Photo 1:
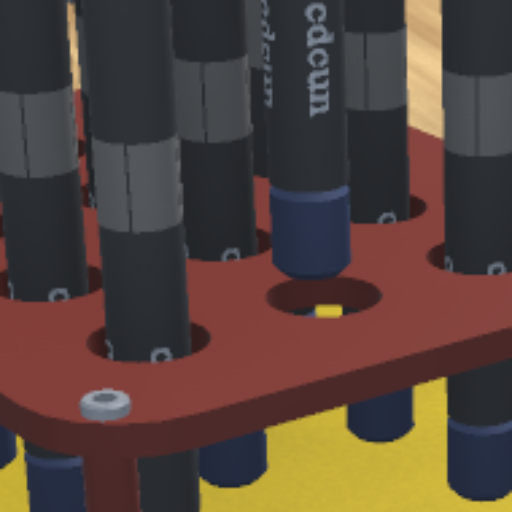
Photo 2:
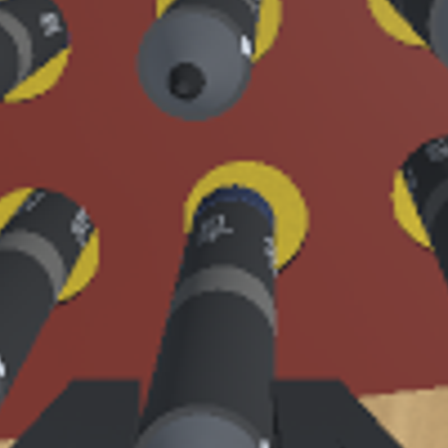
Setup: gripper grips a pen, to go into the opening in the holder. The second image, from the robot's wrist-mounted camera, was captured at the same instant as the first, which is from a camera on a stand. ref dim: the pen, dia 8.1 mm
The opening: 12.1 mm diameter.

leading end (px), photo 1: (312, 270)
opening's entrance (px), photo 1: (323, 295)
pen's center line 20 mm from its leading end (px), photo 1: (305, 83)
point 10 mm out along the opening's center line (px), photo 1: (320, 204)
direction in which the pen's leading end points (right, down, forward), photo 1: [-0.04, 0.91, 0.42]
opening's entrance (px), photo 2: (245, 223)
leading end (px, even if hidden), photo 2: (234, 224)
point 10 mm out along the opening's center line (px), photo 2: (243, 241)
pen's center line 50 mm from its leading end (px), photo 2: (218, 346)
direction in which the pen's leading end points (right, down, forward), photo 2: [0.04, -0.13, 0.99]
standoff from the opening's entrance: 2.9 mm
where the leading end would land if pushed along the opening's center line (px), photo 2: (234, 219)
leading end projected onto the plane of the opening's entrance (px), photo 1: (313, 296)
